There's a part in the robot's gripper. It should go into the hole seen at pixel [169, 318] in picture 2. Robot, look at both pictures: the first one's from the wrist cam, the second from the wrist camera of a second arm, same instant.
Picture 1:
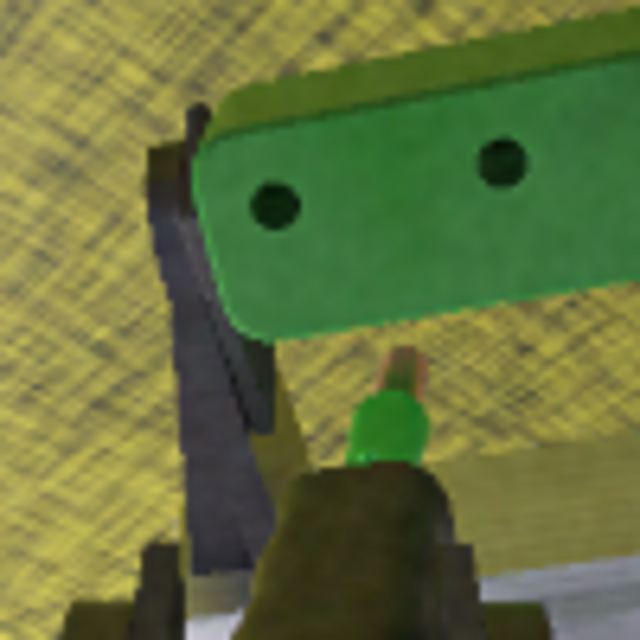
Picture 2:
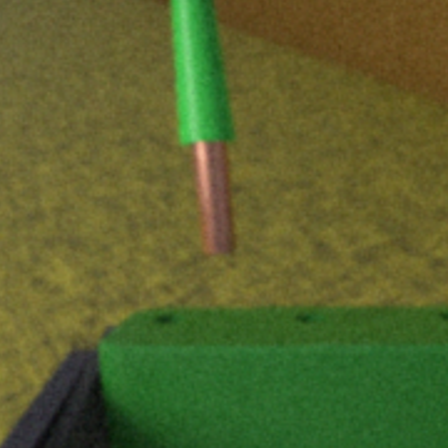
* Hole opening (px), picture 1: (275, 206)
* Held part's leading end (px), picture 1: (405, 365)
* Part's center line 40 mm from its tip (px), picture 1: (354, 583)
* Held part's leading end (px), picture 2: (220, 252)
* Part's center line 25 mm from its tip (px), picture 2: (197, 44)
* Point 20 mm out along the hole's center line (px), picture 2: (159, 187)
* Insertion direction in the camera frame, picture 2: [0.01, 0.96, 0.27]
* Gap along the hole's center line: 12 mm
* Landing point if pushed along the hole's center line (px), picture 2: (224, 344)
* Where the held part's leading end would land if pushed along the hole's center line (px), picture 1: (406, 312)
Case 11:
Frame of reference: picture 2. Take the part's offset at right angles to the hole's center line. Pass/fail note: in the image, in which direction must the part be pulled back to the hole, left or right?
Left
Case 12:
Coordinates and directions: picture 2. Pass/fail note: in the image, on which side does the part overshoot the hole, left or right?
Right
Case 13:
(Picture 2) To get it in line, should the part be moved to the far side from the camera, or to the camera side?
To the far side from the camera, 15 mm.
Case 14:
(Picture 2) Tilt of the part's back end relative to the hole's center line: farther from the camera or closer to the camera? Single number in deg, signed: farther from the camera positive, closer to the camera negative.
4
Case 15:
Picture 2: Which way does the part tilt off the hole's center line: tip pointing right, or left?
Right
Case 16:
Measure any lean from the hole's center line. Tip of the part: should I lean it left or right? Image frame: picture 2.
Left.
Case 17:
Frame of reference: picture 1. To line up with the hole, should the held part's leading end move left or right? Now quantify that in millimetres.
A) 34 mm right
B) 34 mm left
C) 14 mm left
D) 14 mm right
C
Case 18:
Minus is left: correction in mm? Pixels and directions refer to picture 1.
-14 mm
